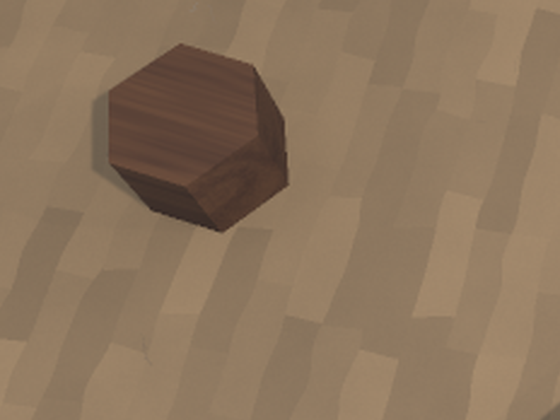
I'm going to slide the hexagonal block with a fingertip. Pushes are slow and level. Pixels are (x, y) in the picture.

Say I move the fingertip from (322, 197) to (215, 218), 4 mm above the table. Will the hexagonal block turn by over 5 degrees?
Yes.
